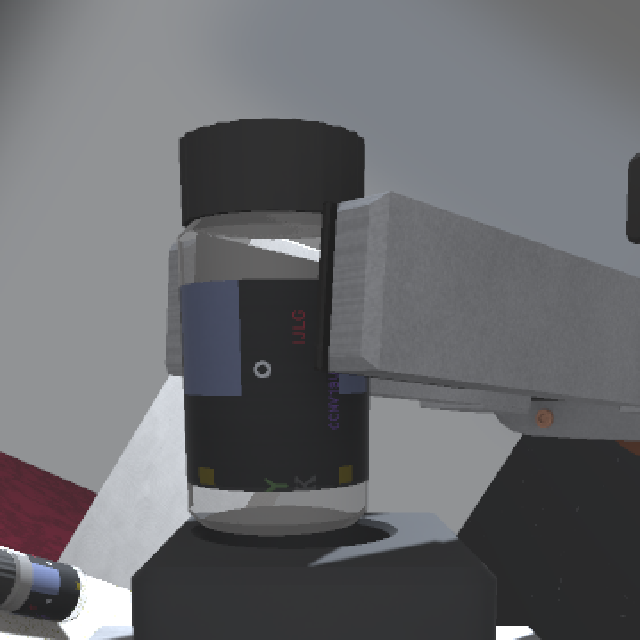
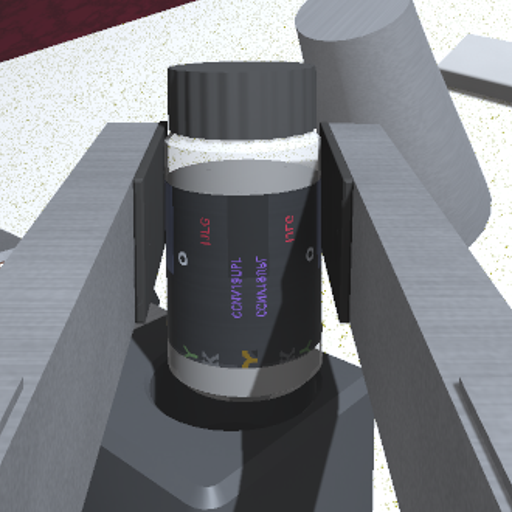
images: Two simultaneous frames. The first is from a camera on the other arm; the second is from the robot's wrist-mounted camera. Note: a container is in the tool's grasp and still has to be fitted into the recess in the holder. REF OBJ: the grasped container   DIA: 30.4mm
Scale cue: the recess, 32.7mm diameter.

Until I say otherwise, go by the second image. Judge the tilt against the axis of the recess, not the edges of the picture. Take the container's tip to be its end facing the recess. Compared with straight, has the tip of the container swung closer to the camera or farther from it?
closer

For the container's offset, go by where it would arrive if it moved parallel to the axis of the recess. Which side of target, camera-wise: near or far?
Far.

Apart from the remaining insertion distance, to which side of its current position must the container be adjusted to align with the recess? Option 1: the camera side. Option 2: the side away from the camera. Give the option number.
1

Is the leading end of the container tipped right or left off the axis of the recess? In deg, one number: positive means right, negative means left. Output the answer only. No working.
+1

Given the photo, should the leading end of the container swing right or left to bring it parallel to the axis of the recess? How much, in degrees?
left, 1°
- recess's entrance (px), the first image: [294, 529]
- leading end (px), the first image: [279, 519]
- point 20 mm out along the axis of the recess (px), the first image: [293, 409]
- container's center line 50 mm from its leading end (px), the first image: [273, 208]
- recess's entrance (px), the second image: [233, 376]
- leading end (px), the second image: [245, 365]
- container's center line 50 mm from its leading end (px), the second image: [242, 114]
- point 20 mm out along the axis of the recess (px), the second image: [234, 277]
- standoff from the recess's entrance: 1.5 mm
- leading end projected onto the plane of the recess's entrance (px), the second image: [245, 372]
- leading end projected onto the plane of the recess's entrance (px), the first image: [279, 528]
